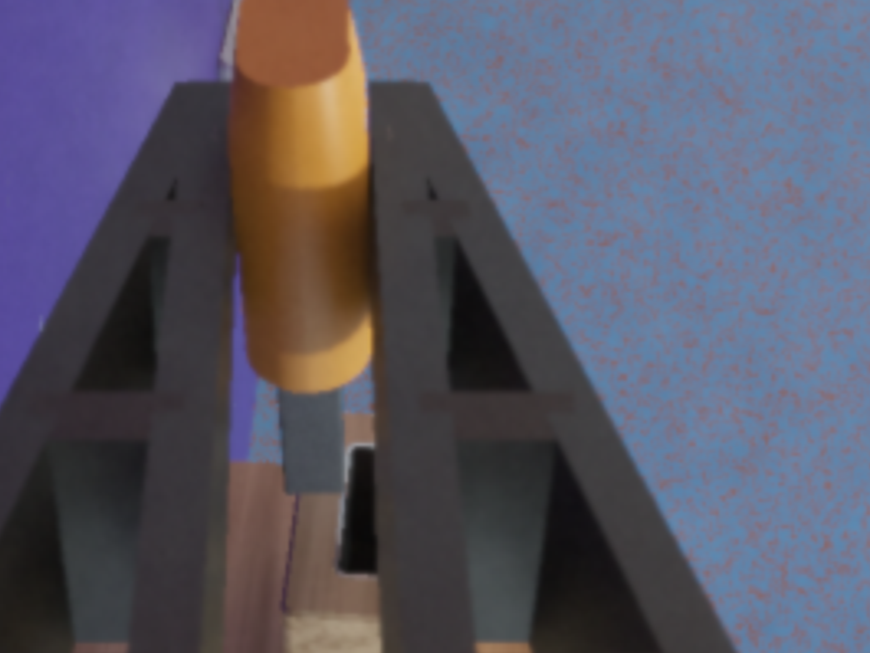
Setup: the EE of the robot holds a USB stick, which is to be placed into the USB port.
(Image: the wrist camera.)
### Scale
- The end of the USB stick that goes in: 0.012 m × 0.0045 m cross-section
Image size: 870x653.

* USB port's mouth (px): x=377, y=509
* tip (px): x=314, y=435
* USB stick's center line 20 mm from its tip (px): x=304, y=236
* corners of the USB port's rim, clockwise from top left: x=351, y=446, x=415, y=450, x=406, y=578, x=337, y=573
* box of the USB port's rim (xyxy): [337, 446, 415, 578]
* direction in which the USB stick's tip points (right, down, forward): [0.04, 0.79, 0.62]
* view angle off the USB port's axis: 40 degrees
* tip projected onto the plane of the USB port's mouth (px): x=316, y=499
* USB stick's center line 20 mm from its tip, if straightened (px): x=310, y=240
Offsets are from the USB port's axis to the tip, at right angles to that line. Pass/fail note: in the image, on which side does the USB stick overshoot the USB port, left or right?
Left
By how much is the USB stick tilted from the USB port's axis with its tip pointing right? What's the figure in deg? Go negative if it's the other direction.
1
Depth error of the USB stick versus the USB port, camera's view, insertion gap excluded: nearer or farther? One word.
farther
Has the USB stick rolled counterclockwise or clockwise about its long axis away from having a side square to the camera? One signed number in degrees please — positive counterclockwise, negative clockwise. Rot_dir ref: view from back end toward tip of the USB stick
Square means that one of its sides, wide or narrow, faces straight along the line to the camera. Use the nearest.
-2
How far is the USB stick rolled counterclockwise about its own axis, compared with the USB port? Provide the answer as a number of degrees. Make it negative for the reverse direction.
6
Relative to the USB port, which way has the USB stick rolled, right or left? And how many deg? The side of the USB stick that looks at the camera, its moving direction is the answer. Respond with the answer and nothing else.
6 degrees right
